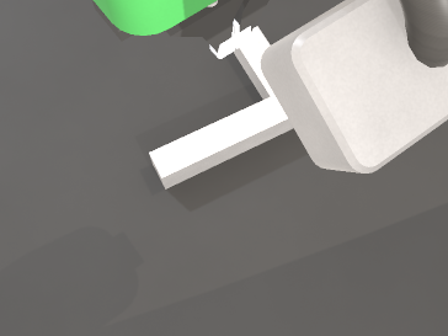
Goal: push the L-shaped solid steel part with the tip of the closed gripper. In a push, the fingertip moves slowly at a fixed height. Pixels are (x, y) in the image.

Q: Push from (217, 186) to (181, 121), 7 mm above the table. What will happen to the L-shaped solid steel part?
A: It slides, and turns clockwise by about 35° (seen from above).
